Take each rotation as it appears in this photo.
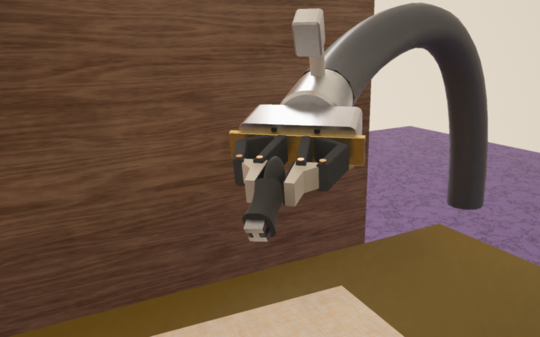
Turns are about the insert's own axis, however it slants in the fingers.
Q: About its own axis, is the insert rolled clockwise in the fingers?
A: no
